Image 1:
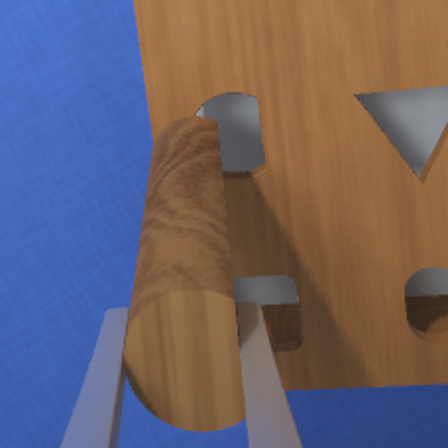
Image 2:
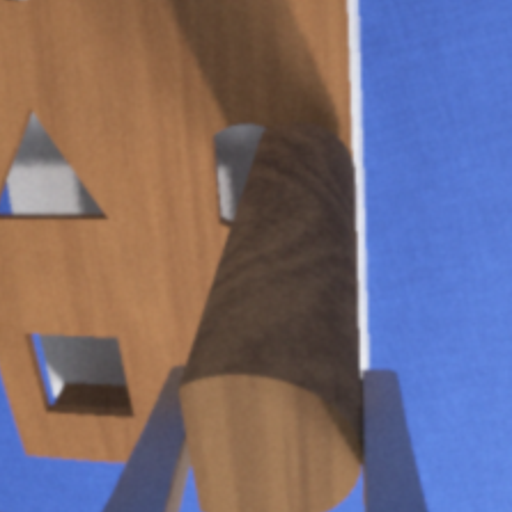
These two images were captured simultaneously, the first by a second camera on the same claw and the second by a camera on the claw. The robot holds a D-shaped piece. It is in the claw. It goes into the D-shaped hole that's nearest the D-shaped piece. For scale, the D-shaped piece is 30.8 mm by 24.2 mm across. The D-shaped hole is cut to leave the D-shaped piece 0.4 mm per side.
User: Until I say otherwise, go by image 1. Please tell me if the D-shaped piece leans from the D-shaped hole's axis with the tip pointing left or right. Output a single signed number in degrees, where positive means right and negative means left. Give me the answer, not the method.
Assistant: -1
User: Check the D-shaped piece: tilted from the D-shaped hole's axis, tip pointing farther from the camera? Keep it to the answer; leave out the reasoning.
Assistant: Yes
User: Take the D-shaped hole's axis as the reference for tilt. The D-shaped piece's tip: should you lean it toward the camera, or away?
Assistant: toward
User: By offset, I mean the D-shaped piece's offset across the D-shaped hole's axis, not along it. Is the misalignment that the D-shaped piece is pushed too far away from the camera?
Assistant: Yes
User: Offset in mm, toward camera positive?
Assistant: -4.9 mm
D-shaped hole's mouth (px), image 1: (235, 136)
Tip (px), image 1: (195, 159)
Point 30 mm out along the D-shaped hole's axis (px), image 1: (238, 177)
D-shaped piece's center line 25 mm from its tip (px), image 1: (196, 192)
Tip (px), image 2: (297, 176)
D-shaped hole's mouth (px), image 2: (248, 179)
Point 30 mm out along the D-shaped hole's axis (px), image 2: (235, 221)
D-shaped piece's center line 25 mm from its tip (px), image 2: (290, 217)
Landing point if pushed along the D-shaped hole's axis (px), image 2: (298, 166)
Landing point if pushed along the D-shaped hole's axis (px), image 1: (196, 148)
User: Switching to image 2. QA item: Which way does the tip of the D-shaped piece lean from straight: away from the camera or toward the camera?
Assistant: The tip leans 3° toward the camera.
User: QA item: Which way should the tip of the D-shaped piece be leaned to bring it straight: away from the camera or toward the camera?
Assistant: The tip should be leaned 3° away from the camera.
